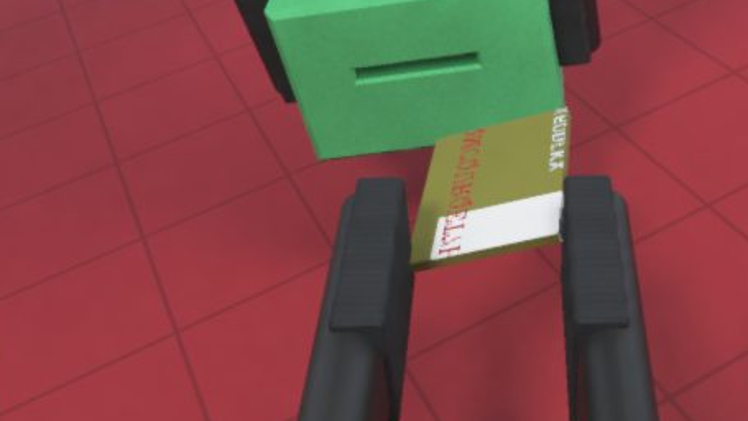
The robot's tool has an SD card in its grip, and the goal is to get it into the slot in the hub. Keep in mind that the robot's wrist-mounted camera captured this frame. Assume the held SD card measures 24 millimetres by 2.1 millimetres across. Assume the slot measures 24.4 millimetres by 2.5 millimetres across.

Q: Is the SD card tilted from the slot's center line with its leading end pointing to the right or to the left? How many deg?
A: 4° right

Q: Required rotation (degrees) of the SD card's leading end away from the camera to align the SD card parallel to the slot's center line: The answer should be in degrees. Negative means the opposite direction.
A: 1

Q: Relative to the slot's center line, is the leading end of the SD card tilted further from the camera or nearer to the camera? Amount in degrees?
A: 1° nearer

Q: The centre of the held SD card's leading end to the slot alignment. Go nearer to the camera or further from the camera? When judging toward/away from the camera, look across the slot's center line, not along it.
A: Further

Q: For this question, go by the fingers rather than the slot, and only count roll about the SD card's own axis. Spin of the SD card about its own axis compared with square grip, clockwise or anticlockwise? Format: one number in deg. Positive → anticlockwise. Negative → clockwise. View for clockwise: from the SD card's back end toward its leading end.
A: 19

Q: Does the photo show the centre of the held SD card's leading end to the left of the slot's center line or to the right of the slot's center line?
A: Right

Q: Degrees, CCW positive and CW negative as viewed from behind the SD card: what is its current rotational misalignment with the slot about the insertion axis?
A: 10°

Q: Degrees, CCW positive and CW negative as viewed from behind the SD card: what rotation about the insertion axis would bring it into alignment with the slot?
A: -10°

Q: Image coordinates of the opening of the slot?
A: [416, 68]

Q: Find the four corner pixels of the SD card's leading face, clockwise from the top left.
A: [436, 138], [567, 106], [571, 116], [441, 147]

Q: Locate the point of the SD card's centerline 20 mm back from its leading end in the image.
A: [491, 201]

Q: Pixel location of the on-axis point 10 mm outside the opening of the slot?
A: [411, 96]

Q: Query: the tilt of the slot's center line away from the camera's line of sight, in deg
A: 32

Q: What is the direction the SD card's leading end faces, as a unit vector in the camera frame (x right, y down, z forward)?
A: [0.07, -0.62, 0.78]

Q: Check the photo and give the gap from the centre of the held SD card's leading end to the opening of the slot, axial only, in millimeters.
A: 24.1

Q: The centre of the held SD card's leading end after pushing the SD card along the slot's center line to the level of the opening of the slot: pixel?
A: [505, 56]
